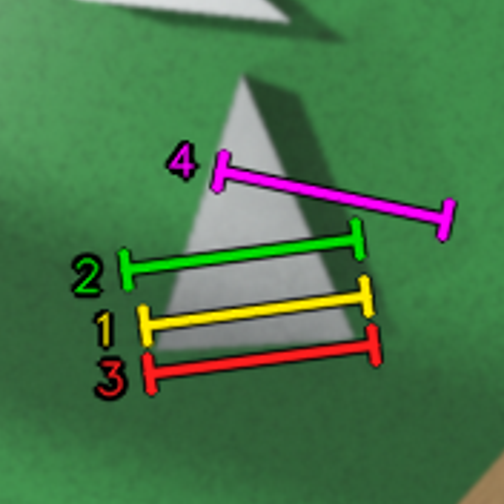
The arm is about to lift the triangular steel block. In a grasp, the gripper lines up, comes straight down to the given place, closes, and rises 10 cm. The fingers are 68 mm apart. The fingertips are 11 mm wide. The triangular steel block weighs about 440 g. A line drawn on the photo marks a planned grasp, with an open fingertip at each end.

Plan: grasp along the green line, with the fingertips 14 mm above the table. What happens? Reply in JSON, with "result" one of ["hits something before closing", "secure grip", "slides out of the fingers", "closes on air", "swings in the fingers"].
{"result": "secure grip"}
